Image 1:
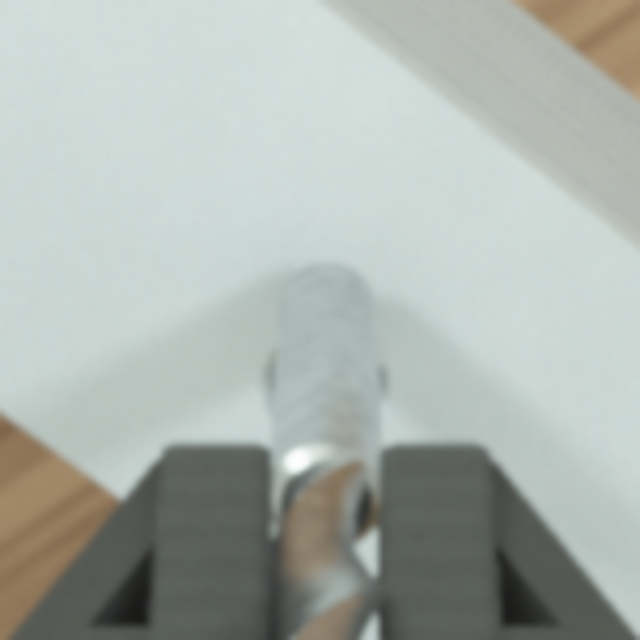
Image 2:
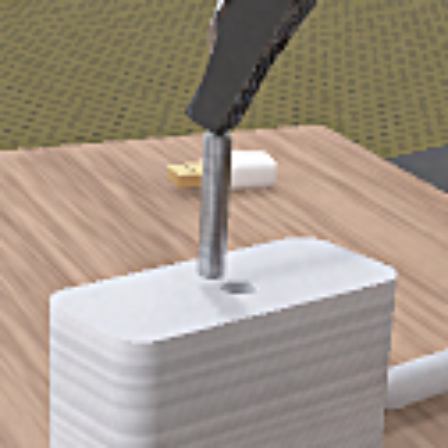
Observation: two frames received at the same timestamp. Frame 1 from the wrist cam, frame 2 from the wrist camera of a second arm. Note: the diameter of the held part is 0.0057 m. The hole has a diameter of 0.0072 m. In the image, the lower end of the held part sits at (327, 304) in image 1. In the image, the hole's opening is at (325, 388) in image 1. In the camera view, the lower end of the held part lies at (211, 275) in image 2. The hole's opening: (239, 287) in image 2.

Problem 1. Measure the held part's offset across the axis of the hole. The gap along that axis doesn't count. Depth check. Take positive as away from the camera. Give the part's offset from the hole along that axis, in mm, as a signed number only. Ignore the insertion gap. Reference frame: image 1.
-6

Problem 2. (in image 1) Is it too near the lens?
Yes
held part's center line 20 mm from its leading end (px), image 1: (326, 434)
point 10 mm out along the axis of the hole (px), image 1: (317, 452)
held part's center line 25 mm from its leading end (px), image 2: (217, 151)
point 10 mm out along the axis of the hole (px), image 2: (241, 239)
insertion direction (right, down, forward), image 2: [-0.01, 0.89, 0.45]
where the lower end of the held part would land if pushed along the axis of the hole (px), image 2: (210, 284)
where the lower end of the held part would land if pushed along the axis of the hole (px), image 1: (328, 294)

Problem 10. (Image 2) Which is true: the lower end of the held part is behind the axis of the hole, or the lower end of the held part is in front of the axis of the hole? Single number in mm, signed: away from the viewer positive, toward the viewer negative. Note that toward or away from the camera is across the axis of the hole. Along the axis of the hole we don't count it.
1

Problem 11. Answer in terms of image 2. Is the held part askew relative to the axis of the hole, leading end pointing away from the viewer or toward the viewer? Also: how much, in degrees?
toward, 2 degrees

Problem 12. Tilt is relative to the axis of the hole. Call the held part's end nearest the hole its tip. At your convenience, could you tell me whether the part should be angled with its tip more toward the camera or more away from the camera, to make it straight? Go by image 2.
Away
